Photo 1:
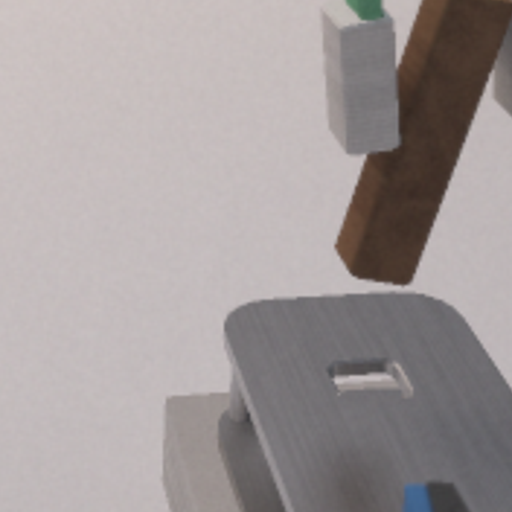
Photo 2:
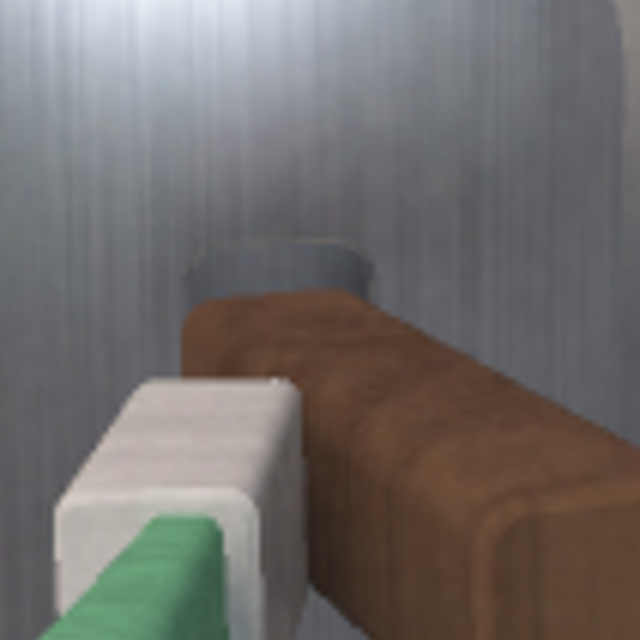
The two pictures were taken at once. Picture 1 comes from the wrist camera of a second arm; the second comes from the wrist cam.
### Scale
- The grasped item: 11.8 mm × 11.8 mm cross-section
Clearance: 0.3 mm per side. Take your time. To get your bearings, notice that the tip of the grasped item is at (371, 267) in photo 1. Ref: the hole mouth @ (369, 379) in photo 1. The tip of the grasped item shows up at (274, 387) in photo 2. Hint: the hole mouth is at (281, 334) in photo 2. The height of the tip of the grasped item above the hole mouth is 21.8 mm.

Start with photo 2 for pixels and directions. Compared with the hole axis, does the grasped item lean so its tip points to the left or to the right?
left

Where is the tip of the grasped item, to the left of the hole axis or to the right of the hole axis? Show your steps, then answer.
Tip at (274, 387), hole at (281, 334)
Gap along the axis ≈ 21.8 mm
Pushed straight in, it lands at (261, 318)
Its miss has a component of 20.4 px to the left
Scale that way ≈ 14.41 px/mm
Offset = 20.4 / 14.41 = 1.4 mm
So: left

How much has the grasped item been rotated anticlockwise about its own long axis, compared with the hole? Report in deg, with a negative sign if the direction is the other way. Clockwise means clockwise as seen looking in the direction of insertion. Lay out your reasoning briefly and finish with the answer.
Across its tip, its midline runs from (271, 301) to (277, 471)
Matched to the hole, that would run from (273, 301) to (275, 471)
So it's rolled about 1° anticlockwise
So: 1

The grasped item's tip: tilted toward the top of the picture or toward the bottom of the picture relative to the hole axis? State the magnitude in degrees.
0°

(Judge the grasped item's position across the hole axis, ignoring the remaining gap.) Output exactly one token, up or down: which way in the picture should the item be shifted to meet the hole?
down

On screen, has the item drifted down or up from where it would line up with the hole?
Up
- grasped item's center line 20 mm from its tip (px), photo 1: (410, 161)
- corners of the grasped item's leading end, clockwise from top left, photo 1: (334, 248), (389, 257), (409, 287), (352, 277)
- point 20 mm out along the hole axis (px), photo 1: (380, 279)
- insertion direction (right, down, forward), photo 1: [-0.07, 0.91, 0.42]
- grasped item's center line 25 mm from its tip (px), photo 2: (409, 483)
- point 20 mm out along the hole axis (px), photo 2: (296, 399)
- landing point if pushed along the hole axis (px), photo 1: (360, 376)
